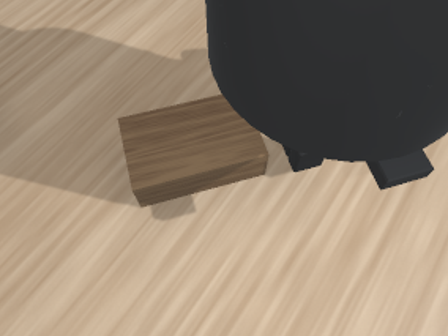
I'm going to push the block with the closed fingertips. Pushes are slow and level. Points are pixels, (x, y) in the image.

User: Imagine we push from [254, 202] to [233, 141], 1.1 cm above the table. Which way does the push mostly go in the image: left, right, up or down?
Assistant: up

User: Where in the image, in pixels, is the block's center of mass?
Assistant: [193, 147]

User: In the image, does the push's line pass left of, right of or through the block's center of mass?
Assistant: Right of it

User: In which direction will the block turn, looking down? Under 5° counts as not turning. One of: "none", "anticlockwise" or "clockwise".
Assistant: anticlockwise
